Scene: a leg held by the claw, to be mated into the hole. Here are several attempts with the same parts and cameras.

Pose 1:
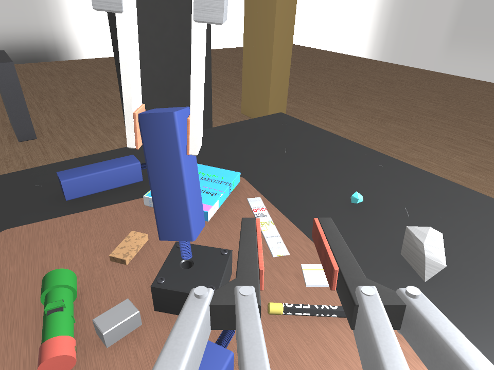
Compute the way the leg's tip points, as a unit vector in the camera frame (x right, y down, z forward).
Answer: [0.08, 0.94, 0.34]

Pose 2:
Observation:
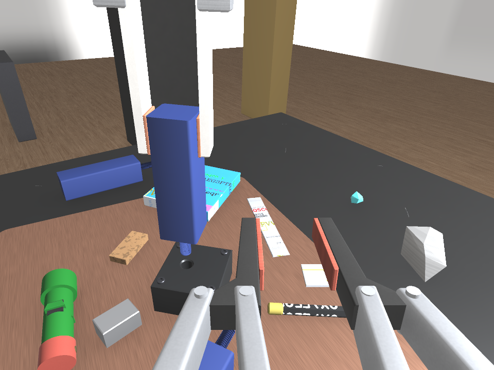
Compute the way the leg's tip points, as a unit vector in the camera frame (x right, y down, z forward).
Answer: [-0.03, 0.86, 0.51]

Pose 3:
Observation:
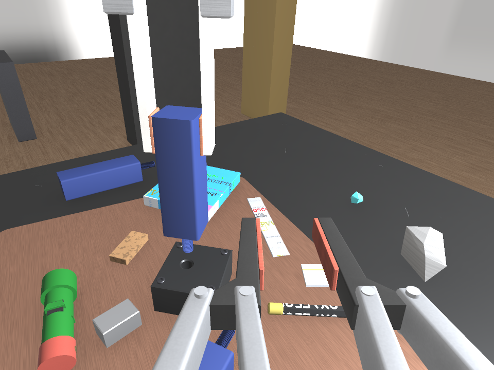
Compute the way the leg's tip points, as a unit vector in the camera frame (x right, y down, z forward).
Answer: [-0.03, 0.87, 0.49]

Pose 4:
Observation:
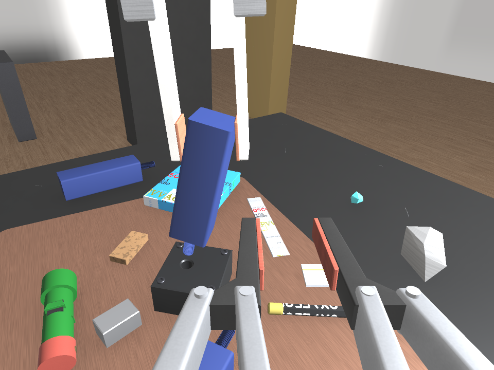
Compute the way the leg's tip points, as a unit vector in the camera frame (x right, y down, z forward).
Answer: [-0.24, 0.83, 0.51]

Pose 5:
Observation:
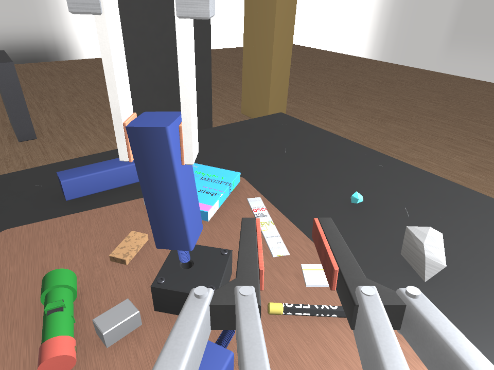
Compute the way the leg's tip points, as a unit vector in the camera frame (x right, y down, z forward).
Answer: [0.07, 0.86, 0.51]

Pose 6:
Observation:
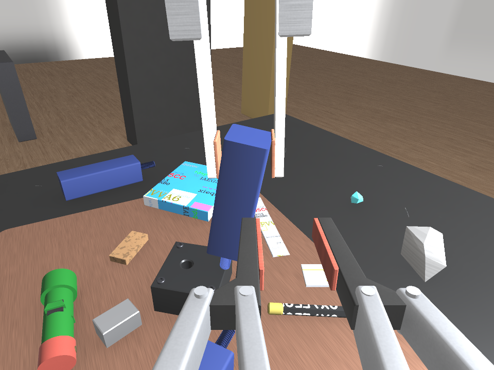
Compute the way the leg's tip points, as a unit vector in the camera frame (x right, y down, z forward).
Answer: [-0.17, 0.83, 0.53]

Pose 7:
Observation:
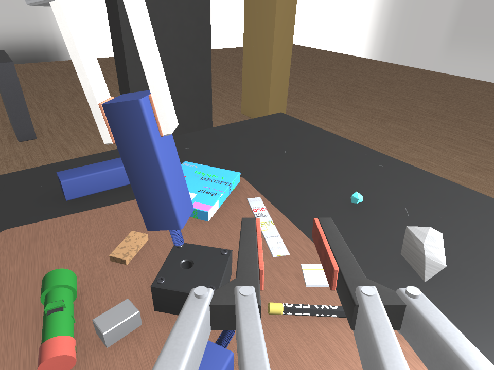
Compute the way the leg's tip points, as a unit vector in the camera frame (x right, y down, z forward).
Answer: [0.17, 0.88, 0.45]

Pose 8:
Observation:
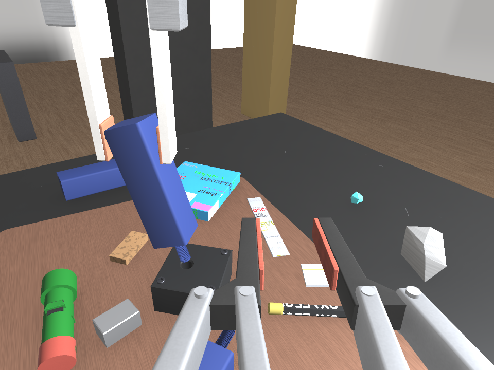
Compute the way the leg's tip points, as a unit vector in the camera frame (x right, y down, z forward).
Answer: [0.26, 0.88, 0.39]
